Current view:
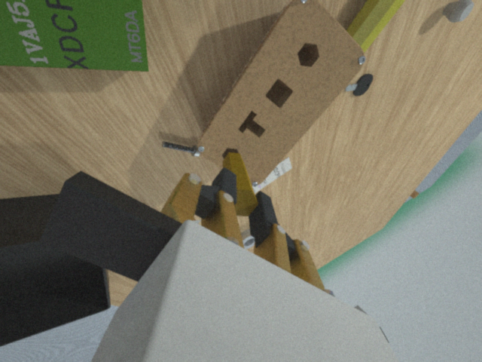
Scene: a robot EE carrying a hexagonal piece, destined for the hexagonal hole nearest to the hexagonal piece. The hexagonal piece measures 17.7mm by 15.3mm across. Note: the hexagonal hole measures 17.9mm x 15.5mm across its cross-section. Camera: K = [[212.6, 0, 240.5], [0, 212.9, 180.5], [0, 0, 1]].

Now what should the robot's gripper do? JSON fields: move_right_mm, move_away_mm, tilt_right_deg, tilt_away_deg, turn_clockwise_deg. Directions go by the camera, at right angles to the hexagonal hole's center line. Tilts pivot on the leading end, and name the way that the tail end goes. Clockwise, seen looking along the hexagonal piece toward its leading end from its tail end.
{"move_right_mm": -1.9, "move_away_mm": 3.0, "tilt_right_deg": -4, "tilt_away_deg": 4, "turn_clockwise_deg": 0}
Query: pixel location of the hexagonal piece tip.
(233, 162)
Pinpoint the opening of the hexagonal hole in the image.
(231, 156)
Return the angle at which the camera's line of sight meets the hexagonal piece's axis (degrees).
18
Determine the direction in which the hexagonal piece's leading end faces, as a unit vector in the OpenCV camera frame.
[-0.09, -0.39, 0.92]
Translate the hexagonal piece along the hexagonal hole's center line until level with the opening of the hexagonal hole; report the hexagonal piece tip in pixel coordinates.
(233, 153)
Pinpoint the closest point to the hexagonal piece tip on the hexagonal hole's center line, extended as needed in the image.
(231, 165)
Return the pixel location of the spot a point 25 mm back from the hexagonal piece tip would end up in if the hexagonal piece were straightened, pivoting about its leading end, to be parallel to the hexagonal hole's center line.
(233, 175)
